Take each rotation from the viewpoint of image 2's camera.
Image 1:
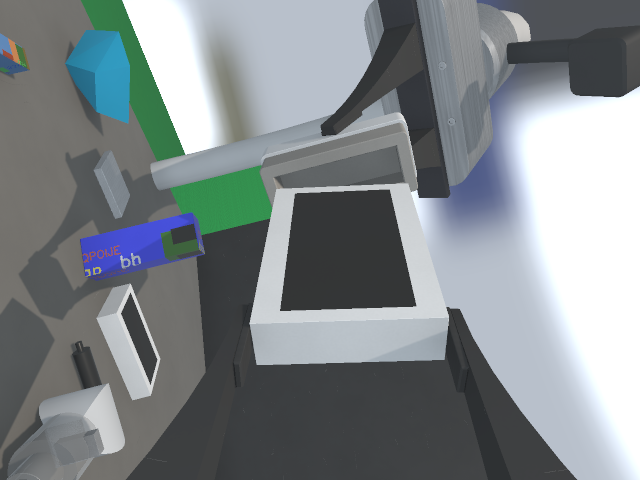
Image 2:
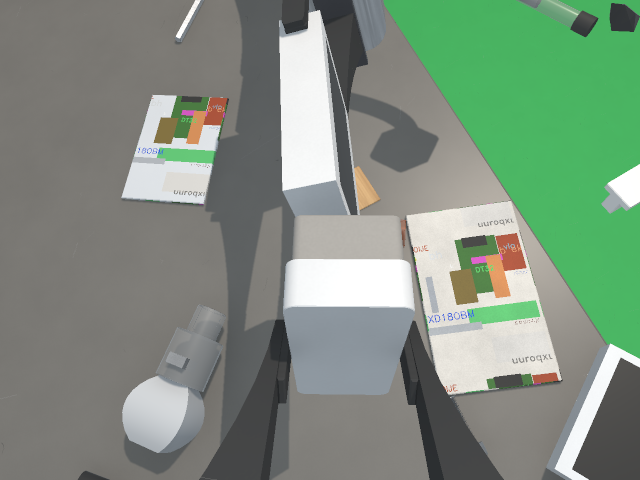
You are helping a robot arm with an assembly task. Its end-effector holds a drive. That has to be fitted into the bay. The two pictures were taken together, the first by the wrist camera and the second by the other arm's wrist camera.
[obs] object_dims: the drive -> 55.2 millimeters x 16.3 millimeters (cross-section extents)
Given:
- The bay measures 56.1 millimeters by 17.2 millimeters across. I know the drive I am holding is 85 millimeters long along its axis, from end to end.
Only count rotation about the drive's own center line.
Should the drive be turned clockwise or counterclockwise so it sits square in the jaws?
Counterclockwise
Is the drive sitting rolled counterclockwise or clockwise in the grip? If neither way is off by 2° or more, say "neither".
Clockwise
